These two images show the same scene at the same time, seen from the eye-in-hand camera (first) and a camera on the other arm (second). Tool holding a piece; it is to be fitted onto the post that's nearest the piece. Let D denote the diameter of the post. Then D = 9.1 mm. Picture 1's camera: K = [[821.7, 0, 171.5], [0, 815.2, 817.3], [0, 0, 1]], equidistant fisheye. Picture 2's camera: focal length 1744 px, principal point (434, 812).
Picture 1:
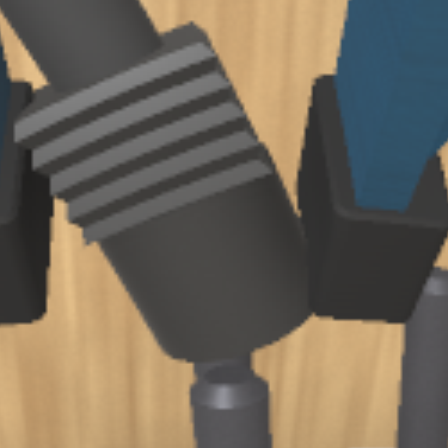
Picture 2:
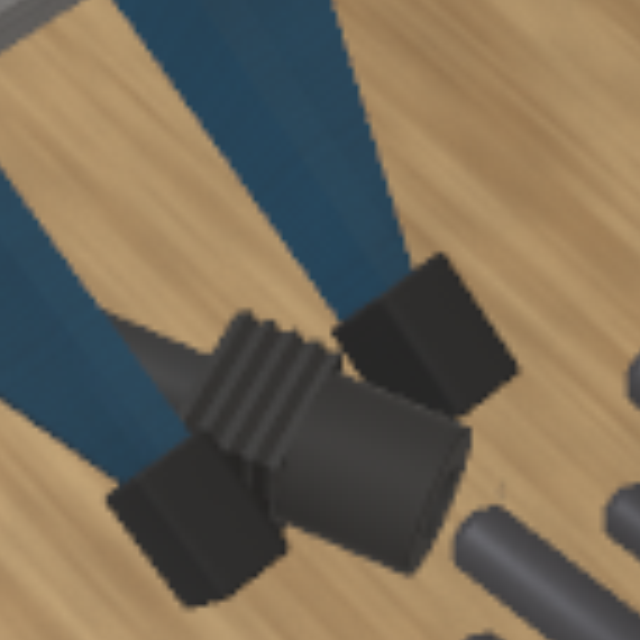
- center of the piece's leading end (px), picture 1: (241, 312)
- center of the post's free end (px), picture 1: (228, 374)
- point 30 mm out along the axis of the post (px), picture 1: (203, 119)
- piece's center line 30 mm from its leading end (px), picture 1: (118, 83)
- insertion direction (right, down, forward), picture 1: [0.11, 0.52, 0.85]
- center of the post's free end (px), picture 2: (467, 527)
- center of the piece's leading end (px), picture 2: (440, 503)
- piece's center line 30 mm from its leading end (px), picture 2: (222, 409)
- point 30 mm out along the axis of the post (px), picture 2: (288, 386)
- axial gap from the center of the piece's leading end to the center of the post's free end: 6.2 mm
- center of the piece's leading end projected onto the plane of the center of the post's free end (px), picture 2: (477, 532)
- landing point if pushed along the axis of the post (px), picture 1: (244, 358)
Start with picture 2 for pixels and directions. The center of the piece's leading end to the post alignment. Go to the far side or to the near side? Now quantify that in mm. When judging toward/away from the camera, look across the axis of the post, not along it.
near side, 4.5 mm
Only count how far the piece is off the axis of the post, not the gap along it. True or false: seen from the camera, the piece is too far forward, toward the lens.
False
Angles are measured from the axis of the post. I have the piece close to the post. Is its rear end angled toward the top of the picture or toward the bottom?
Bottom
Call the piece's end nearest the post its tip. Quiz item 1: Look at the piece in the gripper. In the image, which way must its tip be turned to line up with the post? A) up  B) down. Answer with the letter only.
B
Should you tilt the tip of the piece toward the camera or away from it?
toward
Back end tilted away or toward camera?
toward
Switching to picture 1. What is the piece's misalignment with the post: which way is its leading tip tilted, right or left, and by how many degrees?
Right, 18.3 degrees
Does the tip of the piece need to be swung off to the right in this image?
No.
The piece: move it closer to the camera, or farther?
Closer
